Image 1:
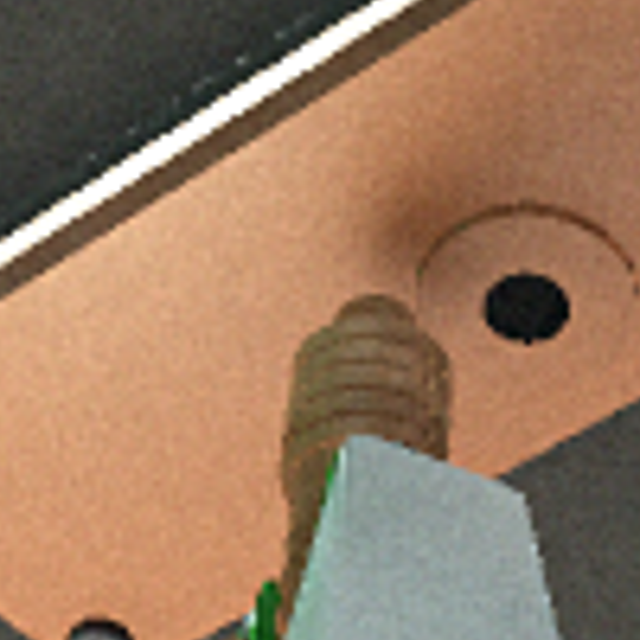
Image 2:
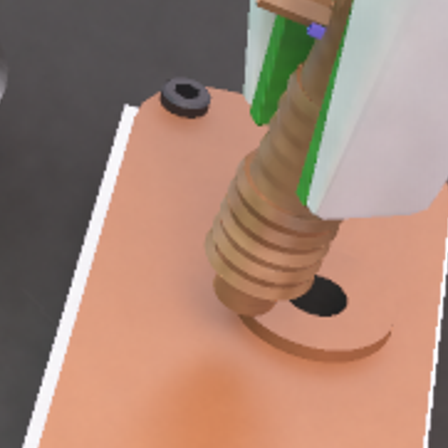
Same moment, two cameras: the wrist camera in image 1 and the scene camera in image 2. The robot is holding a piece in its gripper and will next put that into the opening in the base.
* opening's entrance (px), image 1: (526, 308)
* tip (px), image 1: (376, 325)
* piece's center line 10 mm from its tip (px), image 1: (369, 413)
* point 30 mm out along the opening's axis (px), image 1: (516, 559)
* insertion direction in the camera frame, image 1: [-0.03, -0.49, 0.87]
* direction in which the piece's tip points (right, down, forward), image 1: [-0.06, -0.59, 0.81]
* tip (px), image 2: (243, 293)
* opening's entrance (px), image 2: (316, 295)
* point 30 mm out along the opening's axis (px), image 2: (380, 91)
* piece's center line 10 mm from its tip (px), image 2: (272, 231)
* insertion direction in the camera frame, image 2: [-0.32, 0.72, 0.61]
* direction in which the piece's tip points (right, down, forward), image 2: [-0.42, 0.66, 0.62]
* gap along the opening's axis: 4.6 mm
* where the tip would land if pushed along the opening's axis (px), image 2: (234, 324)
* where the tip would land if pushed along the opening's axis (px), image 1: (381, 292)

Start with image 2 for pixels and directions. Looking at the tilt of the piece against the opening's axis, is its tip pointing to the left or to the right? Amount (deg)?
left, 6.8 degrees

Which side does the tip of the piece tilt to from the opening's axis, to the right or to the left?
left

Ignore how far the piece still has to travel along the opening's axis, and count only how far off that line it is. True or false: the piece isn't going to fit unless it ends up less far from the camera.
False

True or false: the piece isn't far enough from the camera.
True

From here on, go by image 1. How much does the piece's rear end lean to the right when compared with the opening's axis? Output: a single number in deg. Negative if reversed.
2.6
